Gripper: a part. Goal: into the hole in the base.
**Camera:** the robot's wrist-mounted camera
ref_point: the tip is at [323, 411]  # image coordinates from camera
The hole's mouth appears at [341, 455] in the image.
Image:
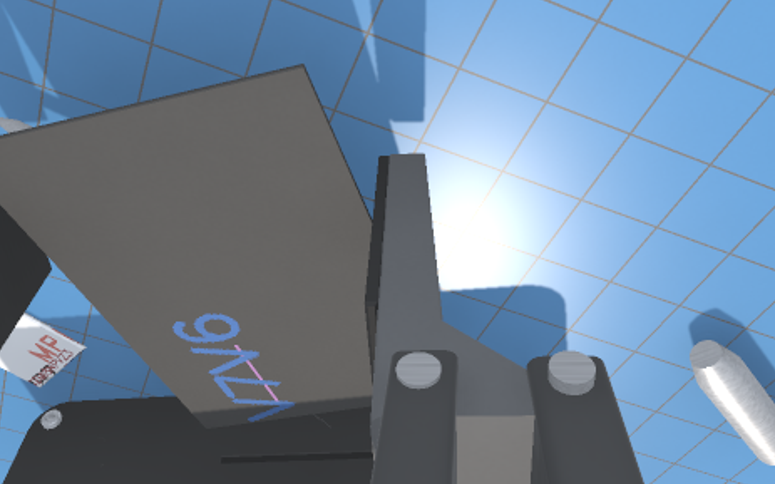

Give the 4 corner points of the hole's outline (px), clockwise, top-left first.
[225, 456], [464, 447], [464, 453], [223, 462]
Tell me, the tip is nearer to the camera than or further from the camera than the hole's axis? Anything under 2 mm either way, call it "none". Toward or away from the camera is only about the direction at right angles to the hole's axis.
Further
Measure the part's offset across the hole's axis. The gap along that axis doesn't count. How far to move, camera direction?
4.8 mm toward the camera.
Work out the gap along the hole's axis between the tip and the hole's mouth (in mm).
10.0
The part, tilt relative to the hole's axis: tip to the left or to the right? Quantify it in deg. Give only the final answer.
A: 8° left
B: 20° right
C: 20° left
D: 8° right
D
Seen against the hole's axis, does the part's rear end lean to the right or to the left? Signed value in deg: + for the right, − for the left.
-8
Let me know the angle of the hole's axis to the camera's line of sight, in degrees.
35
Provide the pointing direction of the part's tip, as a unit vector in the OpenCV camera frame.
[0.28, 0.68, 0.68]
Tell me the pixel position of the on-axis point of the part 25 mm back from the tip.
[280, 347]
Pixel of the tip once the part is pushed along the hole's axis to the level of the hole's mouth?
[333, 438]
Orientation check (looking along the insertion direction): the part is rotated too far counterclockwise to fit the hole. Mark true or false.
True
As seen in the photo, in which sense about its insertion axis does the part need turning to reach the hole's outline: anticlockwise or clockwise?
clockwise
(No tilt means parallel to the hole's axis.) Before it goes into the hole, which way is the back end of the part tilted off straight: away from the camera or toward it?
The back end is tilted 4° toward the camera.
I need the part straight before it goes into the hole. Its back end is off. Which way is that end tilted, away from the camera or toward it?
Toward the camera.
